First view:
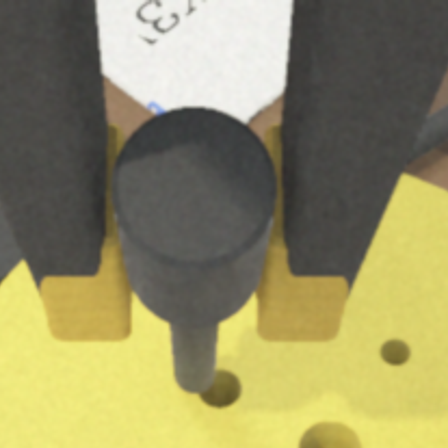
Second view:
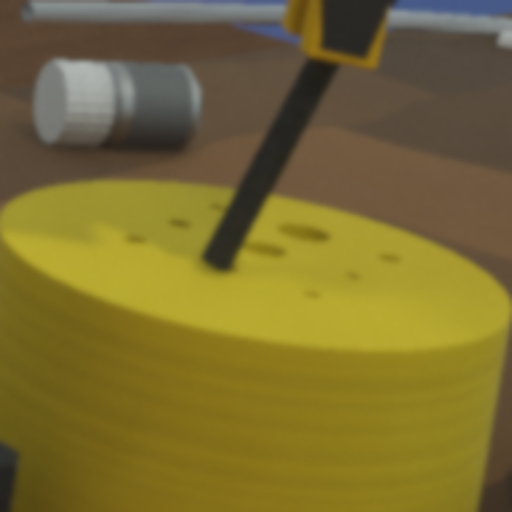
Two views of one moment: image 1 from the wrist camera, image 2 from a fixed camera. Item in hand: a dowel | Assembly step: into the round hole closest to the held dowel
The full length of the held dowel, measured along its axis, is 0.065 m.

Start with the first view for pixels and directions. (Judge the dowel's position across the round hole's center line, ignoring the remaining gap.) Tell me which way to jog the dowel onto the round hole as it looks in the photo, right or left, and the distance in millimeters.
Right, 3 millimeters

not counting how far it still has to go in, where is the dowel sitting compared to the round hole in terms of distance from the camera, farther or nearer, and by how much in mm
farther, 2 mm

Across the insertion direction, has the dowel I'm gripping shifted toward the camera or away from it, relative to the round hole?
It has shifted away from the camera.

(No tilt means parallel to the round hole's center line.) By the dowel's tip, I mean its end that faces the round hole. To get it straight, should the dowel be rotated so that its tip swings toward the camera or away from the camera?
Toward the camera
